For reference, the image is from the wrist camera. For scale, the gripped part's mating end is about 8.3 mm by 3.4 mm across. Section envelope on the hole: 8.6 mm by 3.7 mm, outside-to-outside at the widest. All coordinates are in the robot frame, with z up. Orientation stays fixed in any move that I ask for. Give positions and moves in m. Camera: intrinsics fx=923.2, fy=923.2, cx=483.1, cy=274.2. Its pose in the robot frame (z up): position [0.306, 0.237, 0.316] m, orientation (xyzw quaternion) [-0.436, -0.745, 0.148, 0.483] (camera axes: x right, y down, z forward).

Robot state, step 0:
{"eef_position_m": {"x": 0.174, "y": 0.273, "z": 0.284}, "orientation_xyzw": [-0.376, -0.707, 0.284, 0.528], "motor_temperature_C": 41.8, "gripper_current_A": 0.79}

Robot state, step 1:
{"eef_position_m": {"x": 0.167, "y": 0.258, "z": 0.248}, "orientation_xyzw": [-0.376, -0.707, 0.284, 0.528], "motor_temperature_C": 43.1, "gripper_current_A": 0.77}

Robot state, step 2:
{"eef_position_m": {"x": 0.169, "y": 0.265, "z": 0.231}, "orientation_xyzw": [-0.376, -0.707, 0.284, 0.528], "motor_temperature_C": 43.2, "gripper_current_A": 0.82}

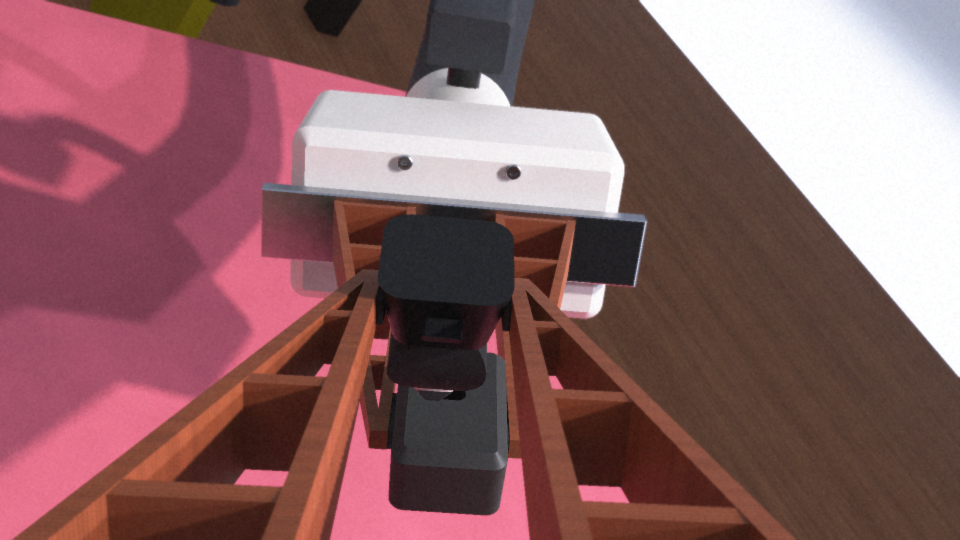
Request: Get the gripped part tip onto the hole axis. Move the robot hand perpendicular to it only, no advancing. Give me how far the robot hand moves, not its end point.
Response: {"x": -0.009, "y": 0.001, "z": 0.001}
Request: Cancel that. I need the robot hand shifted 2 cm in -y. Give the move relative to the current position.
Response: {"x": 0.000, "y": -0.020, "z": 0.000}
